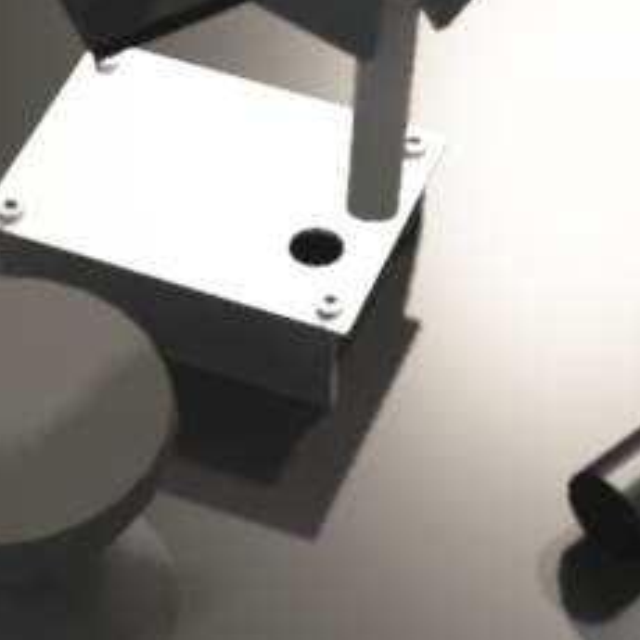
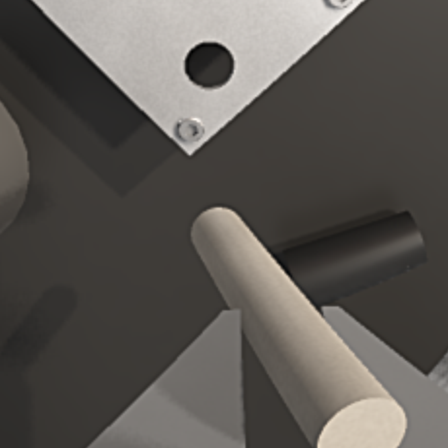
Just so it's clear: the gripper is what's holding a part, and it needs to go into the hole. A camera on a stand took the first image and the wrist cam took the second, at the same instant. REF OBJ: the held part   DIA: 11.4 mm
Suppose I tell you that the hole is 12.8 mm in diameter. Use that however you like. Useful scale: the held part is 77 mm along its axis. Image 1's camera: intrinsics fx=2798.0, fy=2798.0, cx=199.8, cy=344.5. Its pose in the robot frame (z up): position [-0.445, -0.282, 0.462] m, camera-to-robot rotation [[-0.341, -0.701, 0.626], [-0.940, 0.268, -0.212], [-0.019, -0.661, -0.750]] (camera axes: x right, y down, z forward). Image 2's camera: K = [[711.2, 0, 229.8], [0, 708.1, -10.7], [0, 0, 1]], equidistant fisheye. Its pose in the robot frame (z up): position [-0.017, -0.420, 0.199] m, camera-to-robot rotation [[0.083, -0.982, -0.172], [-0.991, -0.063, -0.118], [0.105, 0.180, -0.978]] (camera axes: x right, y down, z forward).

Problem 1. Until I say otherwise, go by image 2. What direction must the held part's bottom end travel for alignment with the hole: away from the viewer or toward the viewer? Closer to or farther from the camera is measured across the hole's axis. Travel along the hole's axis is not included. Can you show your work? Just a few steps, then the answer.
Image 2: tip at [217, 232], hole at [209, 65]
Image 1: tip at [372, 208], hole at [316, 247]
Let g be the gap along the axis, d the offset away from image 2's camera, and s the offset to the right in image 2
s ≈ -6.2 mm
In image 2 it looks 35.2 mm out along the axis: 0.29 g + 0.95 d + 0.06 s = 35.2
In image 1 it looks 7.8 mm out along the axis: 0.69 g - 0.58 d + 0.44 s = 7.8
Solving: g = 37.2 mm, d = 26.1 mm
Answer: Toward
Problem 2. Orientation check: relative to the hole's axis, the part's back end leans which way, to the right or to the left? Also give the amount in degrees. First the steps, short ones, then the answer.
Tip at [217, 232]
50 mm back along its center line: [292, 340]
If it were straight, that would be at [246, 388]
The difference has a component of 55.0 px to the right
At about 6.64 px/mm, that's 55.0 / 6.64 = 8.3 mm
Its back end leans asin(8.3 / 50) = 10° that way, so its tip points to the left
Answer: Right, 10°
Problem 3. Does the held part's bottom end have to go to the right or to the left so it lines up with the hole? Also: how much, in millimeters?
Right, 6.2 mm
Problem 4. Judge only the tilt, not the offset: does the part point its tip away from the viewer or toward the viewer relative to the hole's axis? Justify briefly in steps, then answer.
Tip at [217, 232]
50 mm back along its center line: [292, 340]
If it were straight, that would be at [246, 388]
The difference has a component of 32.6 px toward the viewer
At about 4.71 px/mm, that's 32.6 / 4.71 = 6.9 mm
Its back end leans asin(6.9 / 50) = 8° that way, so its tip points away from the viewer
Answer: Away
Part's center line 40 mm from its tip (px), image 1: [387, 31]
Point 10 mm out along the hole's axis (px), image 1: [316, 214]
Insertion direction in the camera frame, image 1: [0.02, 0.66, 0.75]
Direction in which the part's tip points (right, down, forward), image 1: [-0.04, 0.80, 0.60]
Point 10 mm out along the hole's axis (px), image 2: [212, 77]
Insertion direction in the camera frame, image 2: [-0.10, -0.18, 0.98]
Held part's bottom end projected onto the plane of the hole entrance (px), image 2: [204, 162]
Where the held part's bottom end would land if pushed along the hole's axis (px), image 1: [367, 333]
